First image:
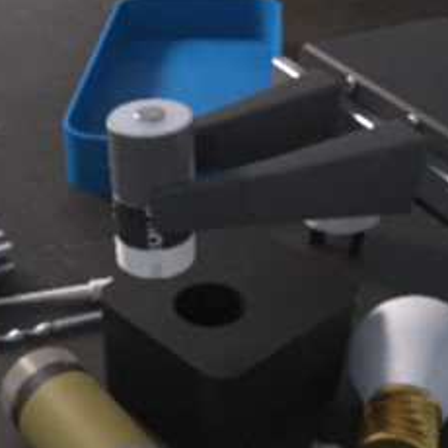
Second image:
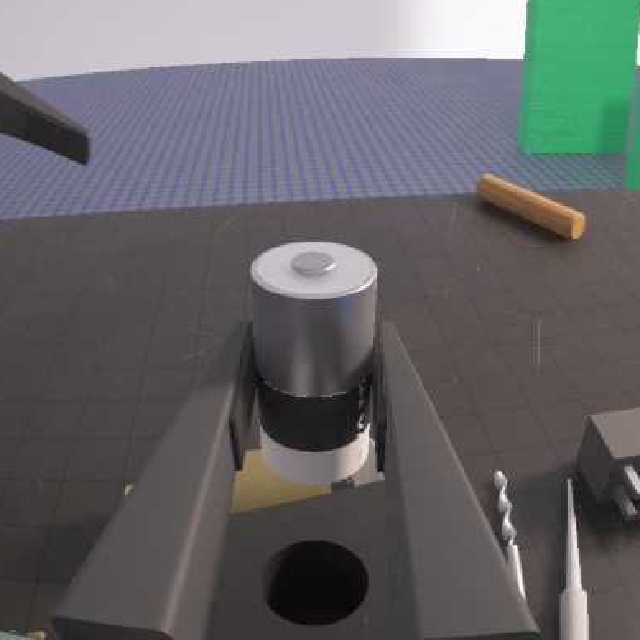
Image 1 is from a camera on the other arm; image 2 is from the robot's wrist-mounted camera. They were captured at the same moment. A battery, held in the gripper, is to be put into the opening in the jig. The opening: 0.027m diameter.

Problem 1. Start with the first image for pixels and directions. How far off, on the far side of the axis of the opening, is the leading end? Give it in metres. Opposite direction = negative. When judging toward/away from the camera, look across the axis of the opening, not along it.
-0.0092
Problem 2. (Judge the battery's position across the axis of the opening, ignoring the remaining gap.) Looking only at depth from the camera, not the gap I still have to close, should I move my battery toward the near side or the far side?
Toward the far side.
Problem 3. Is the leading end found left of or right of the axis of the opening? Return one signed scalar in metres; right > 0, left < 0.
-0.0194
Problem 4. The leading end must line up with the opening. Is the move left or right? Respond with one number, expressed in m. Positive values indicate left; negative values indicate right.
-0.0194
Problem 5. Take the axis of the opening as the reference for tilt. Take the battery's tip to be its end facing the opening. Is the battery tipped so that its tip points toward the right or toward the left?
Its tip points toward the right.
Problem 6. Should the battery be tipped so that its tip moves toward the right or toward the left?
Its tip should move toward the left.
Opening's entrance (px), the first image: (209, 304)
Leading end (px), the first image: (155, 256)
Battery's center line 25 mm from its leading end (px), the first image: (153, 191)
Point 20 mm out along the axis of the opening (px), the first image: (212, 259)
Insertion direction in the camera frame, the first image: [0.05, 0.75, 0.66]
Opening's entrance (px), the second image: (314, 581)
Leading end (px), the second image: (314, 448)
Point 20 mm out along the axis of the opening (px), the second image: (311, 533)
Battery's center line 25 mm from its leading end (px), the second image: (314, 366)
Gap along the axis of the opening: 0.0269 m
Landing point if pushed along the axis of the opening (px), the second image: (317, 517)
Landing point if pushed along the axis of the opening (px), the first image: (155, 318)
